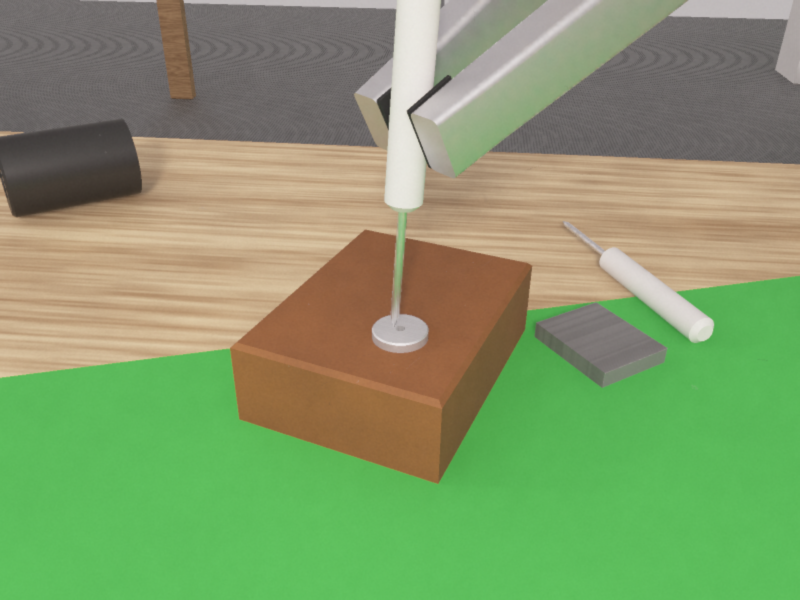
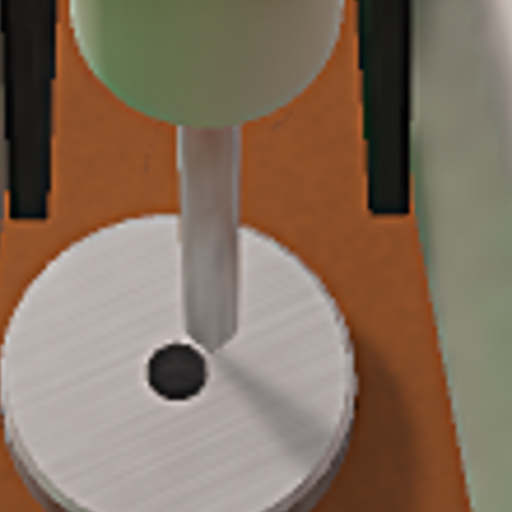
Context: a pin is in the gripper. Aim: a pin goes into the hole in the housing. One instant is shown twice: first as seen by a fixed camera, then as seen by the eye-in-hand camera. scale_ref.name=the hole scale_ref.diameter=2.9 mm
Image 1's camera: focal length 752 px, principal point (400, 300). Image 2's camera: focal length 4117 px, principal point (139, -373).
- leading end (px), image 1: (394, 326)
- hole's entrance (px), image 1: (400, 328)
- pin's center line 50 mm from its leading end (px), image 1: (406, 164)
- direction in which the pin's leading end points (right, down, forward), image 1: [-0.07, 0.88, 0.47]
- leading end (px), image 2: (211, 349)
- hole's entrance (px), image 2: (177, 371)
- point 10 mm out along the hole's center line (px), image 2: (174, 280)
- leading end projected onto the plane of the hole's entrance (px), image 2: (211, 350)
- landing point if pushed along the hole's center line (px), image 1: (394, 327)
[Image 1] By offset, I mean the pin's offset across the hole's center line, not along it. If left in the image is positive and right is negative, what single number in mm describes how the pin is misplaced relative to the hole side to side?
+1.9 mm
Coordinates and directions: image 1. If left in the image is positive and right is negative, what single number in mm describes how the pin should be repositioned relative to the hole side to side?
-1.9 mm
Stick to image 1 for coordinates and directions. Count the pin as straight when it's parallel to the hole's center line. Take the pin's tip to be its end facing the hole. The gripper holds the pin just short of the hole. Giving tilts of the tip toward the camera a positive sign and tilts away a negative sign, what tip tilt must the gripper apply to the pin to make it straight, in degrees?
-3°
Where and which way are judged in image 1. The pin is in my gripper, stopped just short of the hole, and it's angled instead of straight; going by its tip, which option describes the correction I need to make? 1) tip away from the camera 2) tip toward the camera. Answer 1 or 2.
1
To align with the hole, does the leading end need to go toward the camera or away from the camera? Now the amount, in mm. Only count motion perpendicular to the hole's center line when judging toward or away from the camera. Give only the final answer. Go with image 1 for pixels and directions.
toward, 0.6 mm
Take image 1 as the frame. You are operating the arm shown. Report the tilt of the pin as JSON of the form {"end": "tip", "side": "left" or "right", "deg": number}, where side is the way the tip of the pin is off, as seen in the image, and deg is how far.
{"end": "tip", "side": "left", "deg": 3}
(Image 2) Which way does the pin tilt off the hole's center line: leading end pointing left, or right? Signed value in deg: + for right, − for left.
0
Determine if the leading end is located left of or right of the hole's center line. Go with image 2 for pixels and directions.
right
